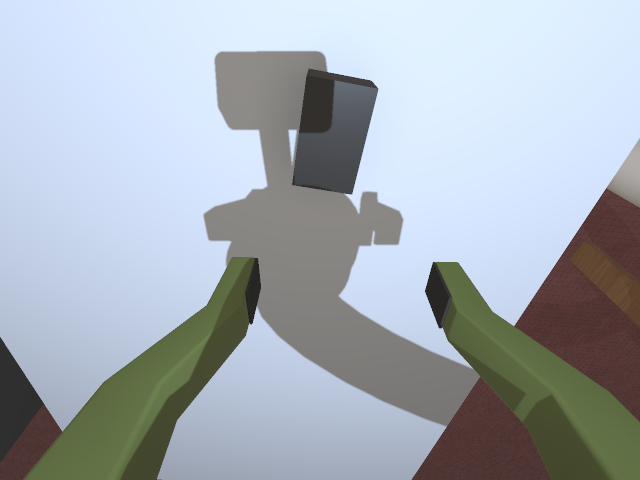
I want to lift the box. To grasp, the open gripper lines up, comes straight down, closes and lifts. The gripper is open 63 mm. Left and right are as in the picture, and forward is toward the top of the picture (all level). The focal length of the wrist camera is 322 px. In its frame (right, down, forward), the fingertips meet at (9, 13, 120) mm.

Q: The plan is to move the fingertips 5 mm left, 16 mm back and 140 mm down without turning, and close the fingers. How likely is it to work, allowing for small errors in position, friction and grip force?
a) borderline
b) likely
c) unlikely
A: b
